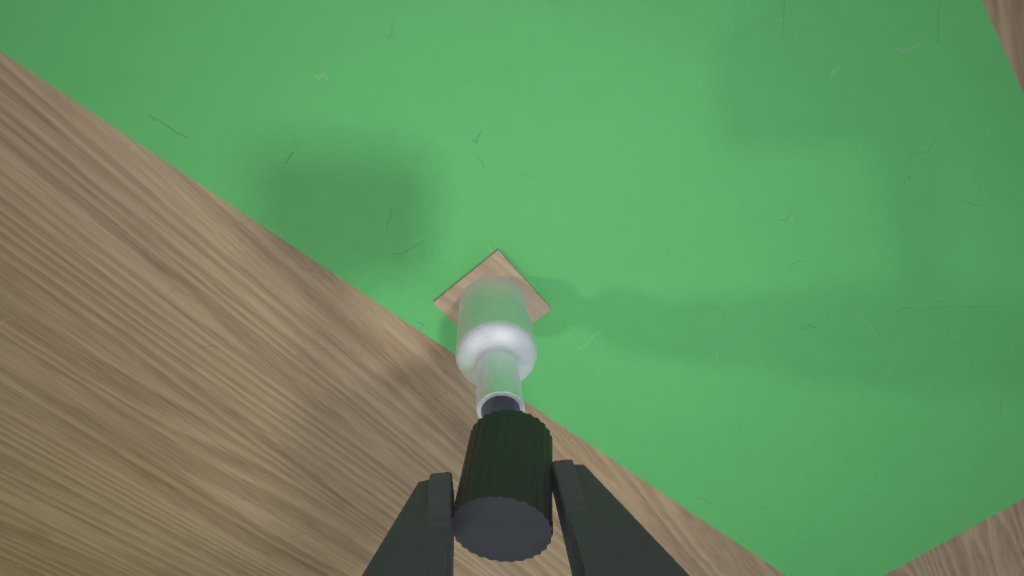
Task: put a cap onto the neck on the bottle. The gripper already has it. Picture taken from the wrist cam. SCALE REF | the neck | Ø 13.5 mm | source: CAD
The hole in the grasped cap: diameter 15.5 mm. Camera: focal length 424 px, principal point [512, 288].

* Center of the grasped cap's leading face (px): [511, 440]
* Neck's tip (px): [500, 410]
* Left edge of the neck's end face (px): [476, 413]
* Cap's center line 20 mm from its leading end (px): [502, 513]
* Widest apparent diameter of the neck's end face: 48 px
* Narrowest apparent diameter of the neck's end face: 37 px
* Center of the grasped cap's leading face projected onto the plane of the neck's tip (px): [507, 406]
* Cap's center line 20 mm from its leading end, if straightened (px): [517, 512]
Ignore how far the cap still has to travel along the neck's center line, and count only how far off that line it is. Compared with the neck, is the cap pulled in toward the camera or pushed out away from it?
Pulled in
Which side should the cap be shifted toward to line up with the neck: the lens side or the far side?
the far side
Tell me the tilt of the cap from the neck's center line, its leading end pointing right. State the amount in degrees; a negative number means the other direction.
9
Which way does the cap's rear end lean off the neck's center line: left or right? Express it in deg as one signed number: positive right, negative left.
-9
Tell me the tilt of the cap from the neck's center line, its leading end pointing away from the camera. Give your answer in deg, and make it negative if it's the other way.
-1
